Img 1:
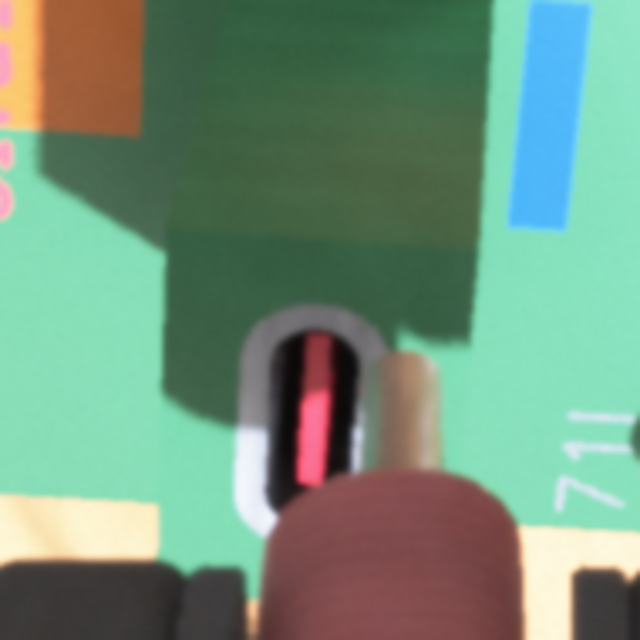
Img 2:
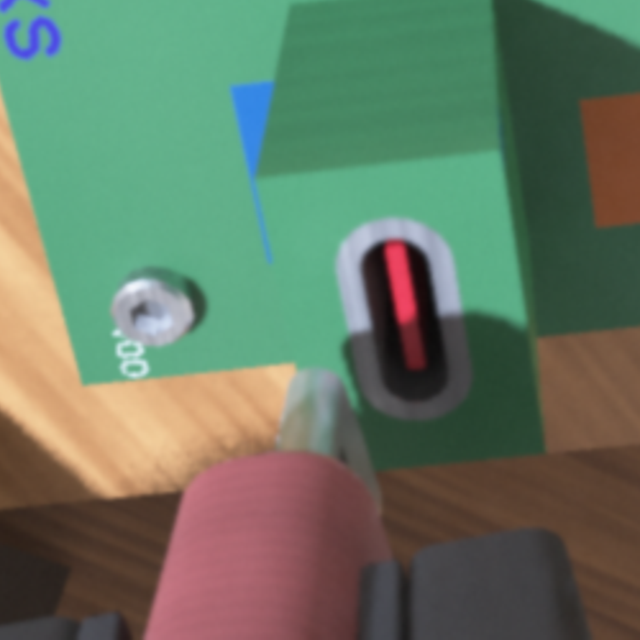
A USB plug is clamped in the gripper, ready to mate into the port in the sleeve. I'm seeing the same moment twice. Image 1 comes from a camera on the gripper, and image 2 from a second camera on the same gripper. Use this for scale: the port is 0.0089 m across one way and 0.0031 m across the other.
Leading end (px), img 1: [405, 444]
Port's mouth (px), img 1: [311, 428]
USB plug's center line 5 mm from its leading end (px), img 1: [401, 584]
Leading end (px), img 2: [336, 440]
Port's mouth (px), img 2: [405, 321]
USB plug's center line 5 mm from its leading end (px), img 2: [319, 544]
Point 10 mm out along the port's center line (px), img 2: [397, 517]
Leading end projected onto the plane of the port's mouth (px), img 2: [341, 383]
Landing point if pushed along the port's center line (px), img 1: [413, 367]
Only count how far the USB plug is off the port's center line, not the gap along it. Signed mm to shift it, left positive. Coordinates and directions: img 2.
-2.6 mm
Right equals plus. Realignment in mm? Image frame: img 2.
2.6 mm
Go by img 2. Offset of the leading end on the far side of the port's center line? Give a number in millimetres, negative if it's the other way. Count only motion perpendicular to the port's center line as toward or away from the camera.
3.6
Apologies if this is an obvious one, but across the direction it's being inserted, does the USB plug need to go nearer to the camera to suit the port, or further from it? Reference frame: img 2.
nearer
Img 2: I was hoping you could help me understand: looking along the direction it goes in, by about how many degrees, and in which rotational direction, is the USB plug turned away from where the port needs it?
6° counterclockwise
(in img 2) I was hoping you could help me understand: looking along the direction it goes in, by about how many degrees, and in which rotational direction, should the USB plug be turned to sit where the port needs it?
6° clockwise
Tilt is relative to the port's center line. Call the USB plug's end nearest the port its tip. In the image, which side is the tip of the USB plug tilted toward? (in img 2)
Right
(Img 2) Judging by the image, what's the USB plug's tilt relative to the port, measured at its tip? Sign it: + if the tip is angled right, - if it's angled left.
3°
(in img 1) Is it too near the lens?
Yes
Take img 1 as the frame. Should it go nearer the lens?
No
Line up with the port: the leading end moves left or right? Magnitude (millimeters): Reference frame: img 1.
Left, 3.2 mm
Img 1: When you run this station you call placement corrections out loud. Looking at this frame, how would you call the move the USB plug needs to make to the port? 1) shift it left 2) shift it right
1
